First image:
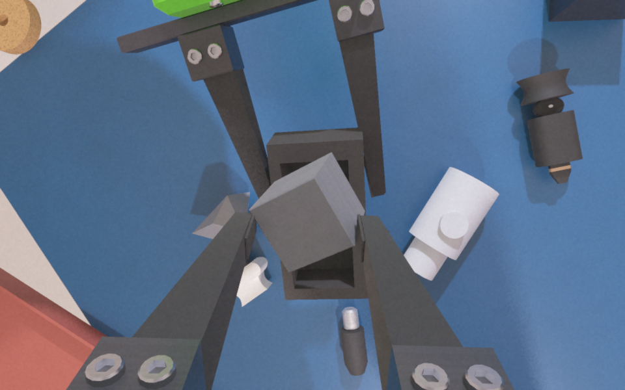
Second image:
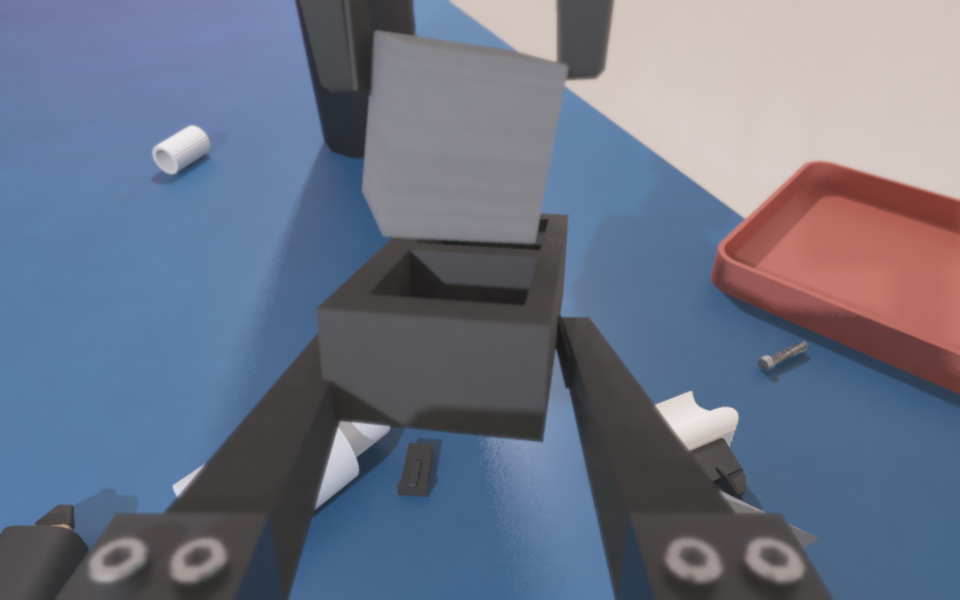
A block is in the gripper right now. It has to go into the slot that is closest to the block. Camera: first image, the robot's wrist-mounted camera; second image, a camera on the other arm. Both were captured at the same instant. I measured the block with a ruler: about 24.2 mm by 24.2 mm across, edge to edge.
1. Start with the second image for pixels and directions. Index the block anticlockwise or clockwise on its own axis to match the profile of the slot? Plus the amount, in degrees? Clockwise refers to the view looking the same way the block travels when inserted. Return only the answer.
clockwise, 26°
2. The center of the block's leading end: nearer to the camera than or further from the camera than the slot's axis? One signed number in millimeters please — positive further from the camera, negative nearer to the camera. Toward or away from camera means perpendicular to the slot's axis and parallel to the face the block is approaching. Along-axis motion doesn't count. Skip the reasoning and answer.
-2.9
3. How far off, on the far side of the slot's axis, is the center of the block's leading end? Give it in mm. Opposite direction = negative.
-2.9
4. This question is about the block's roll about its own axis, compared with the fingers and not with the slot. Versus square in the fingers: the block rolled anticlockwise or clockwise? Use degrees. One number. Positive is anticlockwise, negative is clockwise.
32
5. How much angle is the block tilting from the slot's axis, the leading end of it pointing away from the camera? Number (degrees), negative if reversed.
2
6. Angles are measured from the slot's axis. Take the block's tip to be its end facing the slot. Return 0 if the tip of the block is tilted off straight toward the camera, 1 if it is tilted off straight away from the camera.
1
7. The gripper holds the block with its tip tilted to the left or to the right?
The tip is tilted to the left.
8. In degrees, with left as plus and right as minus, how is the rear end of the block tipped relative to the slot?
-8°
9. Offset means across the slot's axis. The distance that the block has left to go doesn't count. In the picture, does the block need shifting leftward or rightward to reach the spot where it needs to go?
It needs shifting rightward.
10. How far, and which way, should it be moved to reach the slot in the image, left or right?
2.9 mm right
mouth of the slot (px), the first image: [316, 193]
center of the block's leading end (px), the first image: [319, 195]
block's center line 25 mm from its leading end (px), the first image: [302, 225]
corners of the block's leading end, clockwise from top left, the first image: [274, 181], [331, 151], [365, 210], [308, 235]
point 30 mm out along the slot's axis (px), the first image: [309, 227]
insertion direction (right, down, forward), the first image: [0.09, -0.38, 0.92]
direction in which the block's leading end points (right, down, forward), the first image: [0.23, -0.37, 0.90]
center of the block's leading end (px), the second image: [443, 217]
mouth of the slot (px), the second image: [460, 274]
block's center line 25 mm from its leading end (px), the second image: [463, 60]
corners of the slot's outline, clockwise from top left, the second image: [409, 249], [538, 257], [524, 305], [367, 294]
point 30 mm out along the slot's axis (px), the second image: [460, 99]
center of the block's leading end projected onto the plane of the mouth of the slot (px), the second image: [443, 279]
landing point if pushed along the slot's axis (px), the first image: [321, 184]
